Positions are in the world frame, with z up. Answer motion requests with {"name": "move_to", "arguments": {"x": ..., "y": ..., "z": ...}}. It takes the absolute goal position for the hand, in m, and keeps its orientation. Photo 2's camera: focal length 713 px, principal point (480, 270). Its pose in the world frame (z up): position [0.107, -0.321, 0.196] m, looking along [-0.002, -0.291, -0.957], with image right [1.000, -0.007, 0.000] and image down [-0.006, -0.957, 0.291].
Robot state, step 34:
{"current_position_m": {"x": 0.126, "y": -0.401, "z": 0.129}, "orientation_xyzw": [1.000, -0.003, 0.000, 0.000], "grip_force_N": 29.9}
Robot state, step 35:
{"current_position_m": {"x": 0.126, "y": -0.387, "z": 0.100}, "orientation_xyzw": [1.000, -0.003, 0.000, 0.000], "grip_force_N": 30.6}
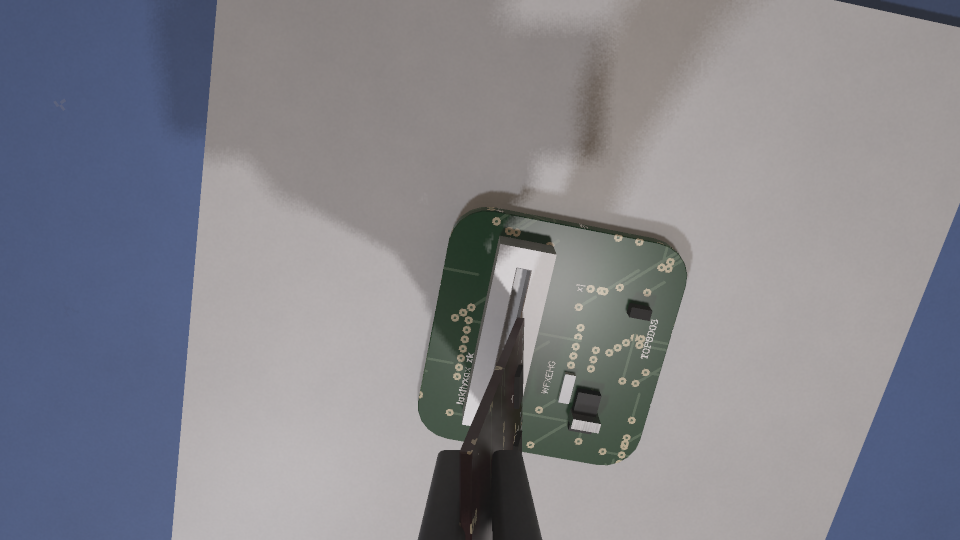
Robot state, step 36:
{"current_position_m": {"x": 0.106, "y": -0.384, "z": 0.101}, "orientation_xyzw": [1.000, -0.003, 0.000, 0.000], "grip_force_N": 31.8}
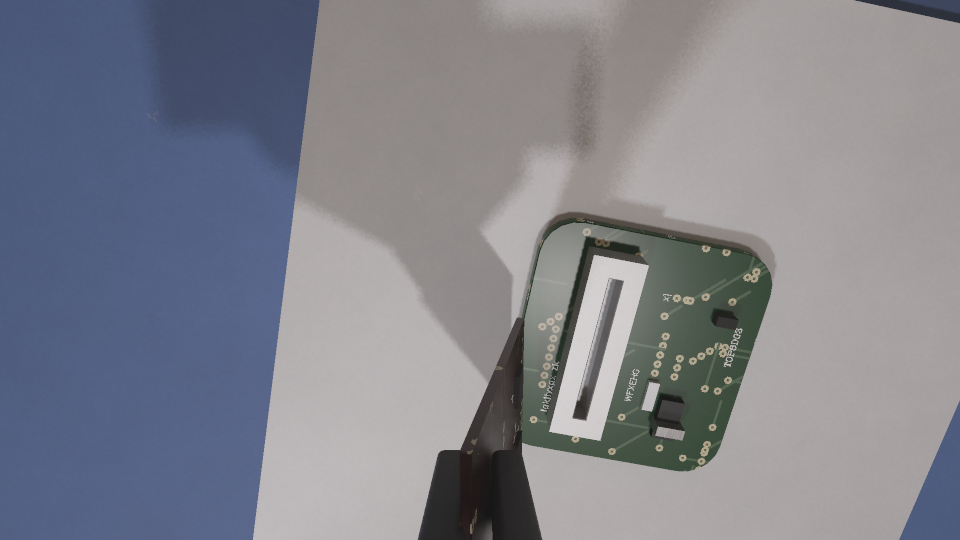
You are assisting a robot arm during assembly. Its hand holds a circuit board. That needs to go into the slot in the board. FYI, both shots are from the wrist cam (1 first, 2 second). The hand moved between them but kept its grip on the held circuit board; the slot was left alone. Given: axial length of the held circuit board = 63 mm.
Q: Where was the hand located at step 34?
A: {"x": 0.126, "y": -0.401, "z": 0.129}
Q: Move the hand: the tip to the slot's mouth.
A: {"name": "move_to", "arguments": {"x": 0.123, "y": -0.377, "z": 0.096}}
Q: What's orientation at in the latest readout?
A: [1.000, -0.003, 0.000, 0.000]
